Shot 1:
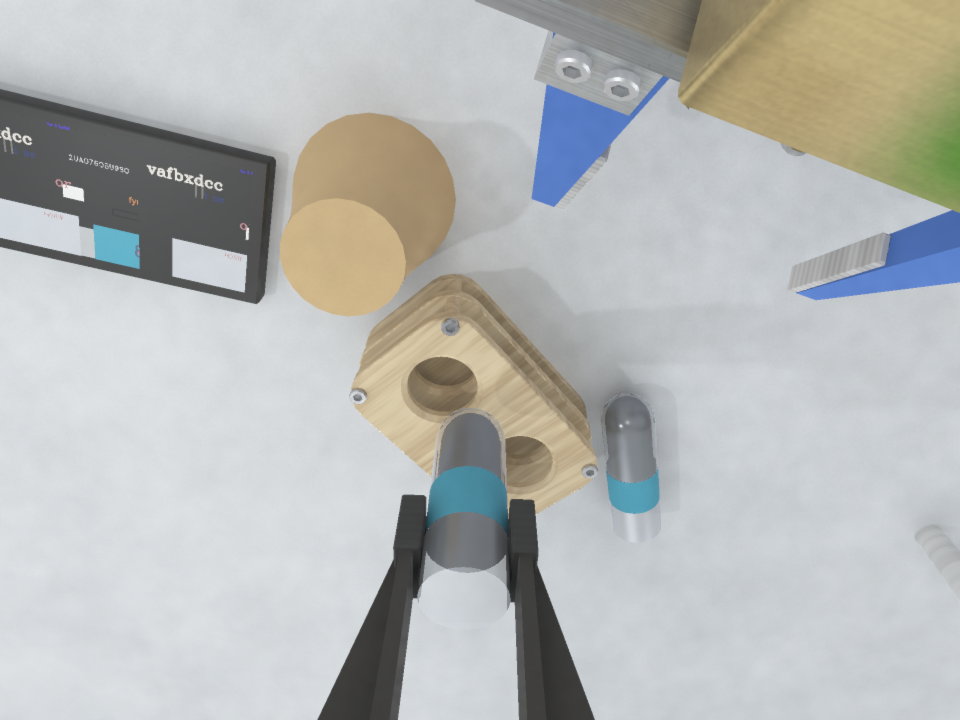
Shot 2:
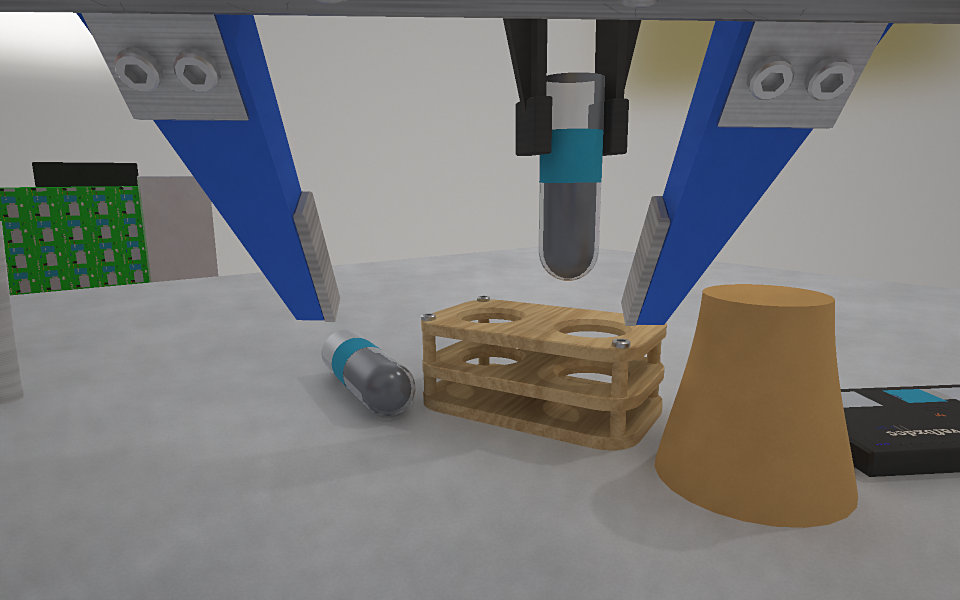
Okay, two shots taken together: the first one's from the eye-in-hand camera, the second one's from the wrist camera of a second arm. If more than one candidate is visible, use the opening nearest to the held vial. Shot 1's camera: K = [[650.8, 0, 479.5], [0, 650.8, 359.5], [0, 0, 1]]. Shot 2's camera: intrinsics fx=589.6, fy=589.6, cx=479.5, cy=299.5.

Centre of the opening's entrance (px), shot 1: [442, 390]
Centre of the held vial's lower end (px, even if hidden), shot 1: [471, 422]
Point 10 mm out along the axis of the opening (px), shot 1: [440, 407]
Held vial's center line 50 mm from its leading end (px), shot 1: [466, 544]
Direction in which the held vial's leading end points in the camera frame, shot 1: [0.01, -0.51, 0.86]
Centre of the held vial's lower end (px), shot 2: [567, 280]
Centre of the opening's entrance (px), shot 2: [592, 327]
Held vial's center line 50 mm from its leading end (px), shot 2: [571, 129]
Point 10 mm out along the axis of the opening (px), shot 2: [593, 300]
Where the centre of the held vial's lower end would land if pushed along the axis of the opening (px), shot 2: [566, 330]
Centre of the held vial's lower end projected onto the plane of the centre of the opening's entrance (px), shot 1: [472, 390]

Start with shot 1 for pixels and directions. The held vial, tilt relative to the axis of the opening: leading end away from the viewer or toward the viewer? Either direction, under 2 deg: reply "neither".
neither

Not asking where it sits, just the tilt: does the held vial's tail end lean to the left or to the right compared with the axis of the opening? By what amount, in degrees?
0 deg

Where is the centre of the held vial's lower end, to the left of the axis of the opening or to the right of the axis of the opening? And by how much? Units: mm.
Right, 10.2 mm

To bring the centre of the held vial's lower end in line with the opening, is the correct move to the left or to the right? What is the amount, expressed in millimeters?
Left, 10.2 mm

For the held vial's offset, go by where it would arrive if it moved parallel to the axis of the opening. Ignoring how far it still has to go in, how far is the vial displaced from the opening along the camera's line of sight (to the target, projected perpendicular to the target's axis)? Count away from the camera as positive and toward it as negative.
-0.9 mm

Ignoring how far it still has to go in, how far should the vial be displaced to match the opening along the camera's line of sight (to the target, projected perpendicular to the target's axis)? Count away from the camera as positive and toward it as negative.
+0.9 mm
